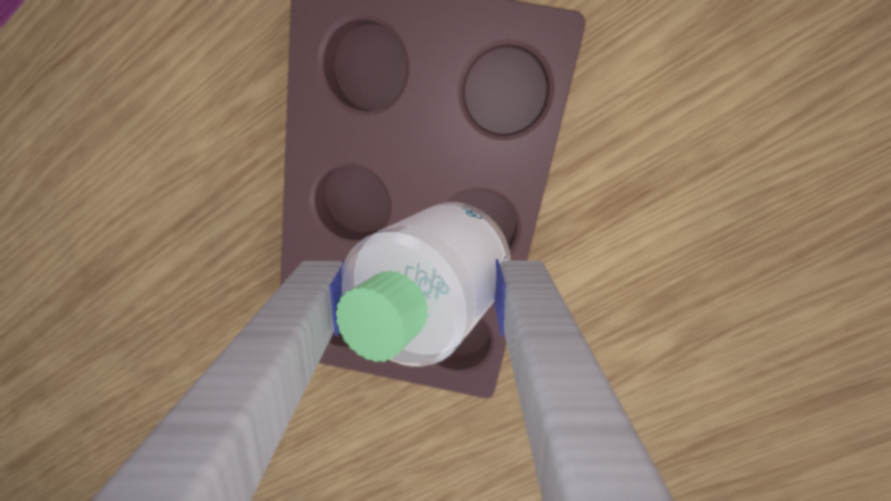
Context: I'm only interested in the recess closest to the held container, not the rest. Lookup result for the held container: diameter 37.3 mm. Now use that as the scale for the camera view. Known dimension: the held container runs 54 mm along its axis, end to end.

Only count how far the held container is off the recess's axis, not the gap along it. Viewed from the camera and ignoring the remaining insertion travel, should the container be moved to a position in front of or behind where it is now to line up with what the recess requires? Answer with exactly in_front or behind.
behind

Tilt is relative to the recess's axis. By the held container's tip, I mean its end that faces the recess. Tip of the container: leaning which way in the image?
Right

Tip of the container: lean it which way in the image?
Left

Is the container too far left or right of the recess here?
left

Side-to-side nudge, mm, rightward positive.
5.6 mm
